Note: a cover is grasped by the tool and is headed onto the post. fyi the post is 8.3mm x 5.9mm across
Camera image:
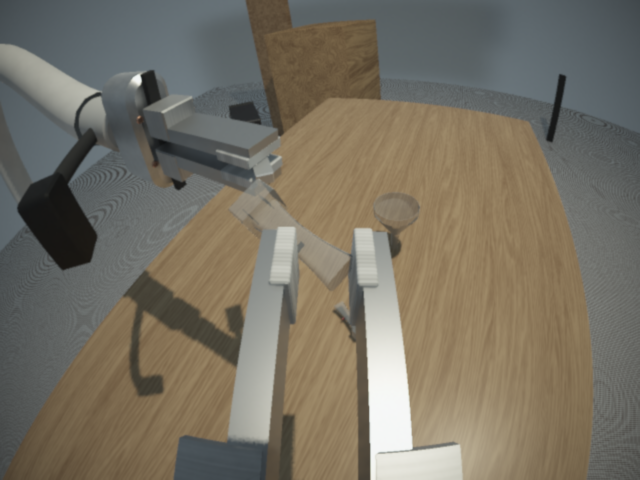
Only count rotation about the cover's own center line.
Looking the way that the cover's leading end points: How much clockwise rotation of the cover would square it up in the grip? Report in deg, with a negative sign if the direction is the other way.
+24

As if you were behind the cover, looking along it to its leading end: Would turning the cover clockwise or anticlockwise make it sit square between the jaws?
Clockwise

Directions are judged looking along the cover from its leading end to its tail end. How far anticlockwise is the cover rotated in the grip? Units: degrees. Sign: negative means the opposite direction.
-24

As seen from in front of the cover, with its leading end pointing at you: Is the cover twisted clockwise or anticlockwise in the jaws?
Clockwise
